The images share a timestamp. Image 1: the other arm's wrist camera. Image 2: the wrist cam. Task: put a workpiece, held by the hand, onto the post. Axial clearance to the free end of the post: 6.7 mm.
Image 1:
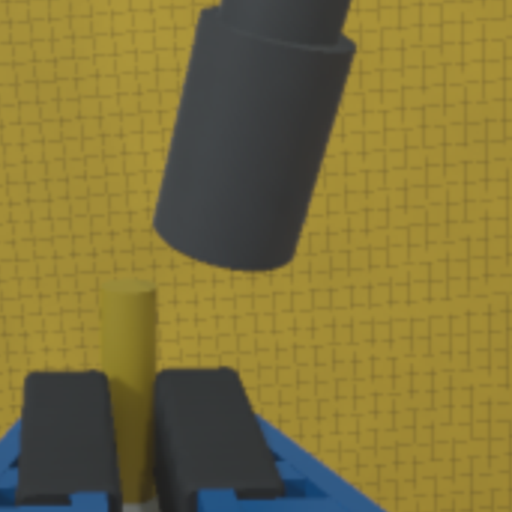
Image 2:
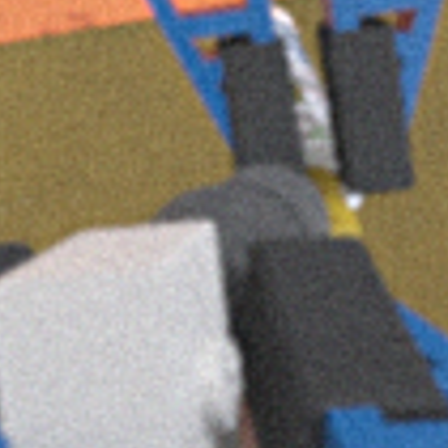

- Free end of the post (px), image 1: (129, 285)
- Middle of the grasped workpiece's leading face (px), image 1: (222, 238)
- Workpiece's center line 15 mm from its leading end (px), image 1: (259, 99)
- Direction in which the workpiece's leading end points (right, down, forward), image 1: [-0.18, 0.90, 0.39]
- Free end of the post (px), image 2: (342, 250)
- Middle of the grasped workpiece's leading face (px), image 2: (268, 224)
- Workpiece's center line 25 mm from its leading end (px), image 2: (239, 258)
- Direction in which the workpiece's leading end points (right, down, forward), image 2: [0.23, 0.04, 0.97]
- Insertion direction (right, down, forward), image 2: [0.02, -0.19, 0.98]
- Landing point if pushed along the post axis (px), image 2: (263, 205)
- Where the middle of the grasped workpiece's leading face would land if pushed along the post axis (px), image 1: (221, 301)

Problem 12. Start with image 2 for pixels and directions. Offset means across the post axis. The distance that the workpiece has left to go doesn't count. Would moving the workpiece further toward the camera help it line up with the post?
No

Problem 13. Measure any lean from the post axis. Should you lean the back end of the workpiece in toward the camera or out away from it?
away

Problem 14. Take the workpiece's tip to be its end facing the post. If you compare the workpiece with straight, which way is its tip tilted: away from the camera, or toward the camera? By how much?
Away from the camera, 16 degrees

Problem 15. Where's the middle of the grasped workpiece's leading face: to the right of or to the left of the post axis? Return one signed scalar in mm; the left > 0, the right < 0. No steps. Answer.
8

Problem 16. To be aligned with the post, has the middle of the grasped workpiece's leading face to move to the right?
Yes

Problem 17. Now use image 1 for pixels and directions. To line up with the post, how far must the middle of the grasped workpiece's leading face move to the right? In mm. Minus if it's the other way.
-10
